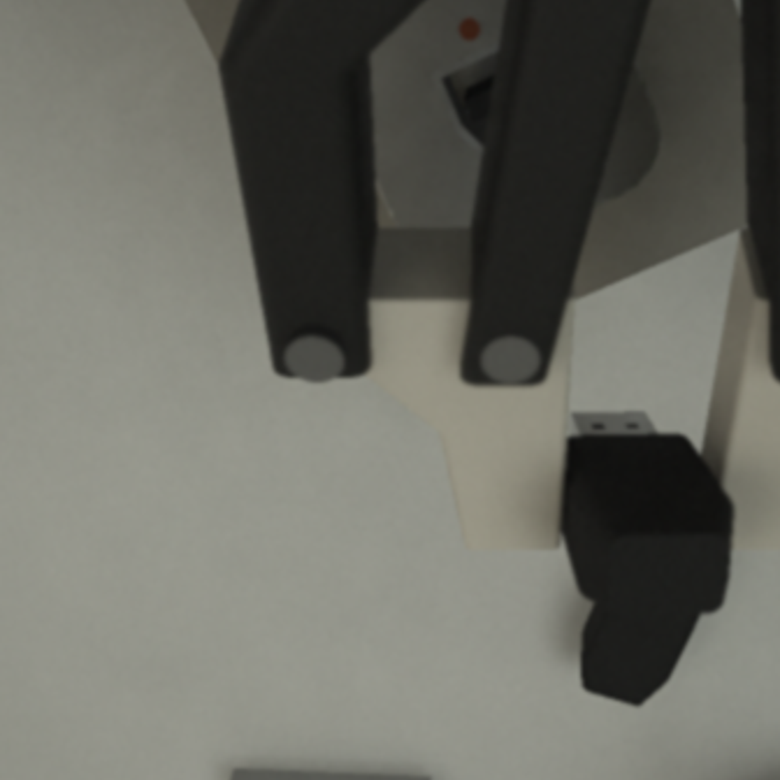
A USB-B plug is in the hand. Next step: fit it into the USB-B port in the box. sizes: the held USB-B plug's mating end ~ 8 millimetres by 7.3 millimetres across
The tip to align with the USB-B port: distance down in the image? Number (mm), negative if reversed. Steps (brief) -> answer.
Tip at (606, 443), USB-B port at (498, 98)
Gap along the axis ≈ 0.6 mm
Pushed straight in, it lands at (605, 441)
Its miss has a component of 341.4 px down in the image
Scale that way ≈ 9.7 px/mm
Offset = 341.4 / 9.7 = 35.2 mm
Answer: -35.2
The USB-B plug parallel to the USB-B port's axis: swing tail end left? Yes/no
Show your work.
Tip at (606, 443)
30 mm back along its center line: (655, 548)
If it were straight, that would be at (635, 574)
The difference has a component of 18.8 px right
At about 11.66 px/mm, that's 18.8 / 11.66 = 1.6 mm
Its tail end leans asin(1.6 / 30) = 3° that way, so its tip points left
Answer: yes
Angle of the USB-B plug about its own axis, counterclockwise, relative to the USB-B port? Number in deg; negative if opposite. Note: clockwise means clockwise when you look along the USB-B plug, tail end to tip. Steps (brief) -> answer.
Across its tip, its midline runs from (569, 444) to (642, 443)
Matched to the USB-B port, that would run from (572, 458) to (640, 428)
So it's rolled about 24° clockwise
Answer: -24
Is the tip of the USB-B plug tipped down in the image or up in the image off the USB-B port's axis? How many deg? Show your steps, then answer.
Tip at (606, 443)
30 mm back along its center line: (655, 548)
If it were straight, that would be at (635, 574)
The difference has a component of 25.0 px up in the image
At about 10.36 px/mm, that's 25.0 / 10.36 = 2.4 mm
Its tail end leans asin(2.4 / 30) = 5° that way, so its tip points down in the image
Answer: down, 5°
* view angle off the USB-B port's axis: 7°
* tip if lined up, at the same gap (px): (498, 99)
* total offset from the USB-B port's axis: 37.1 mm
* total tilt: 6°
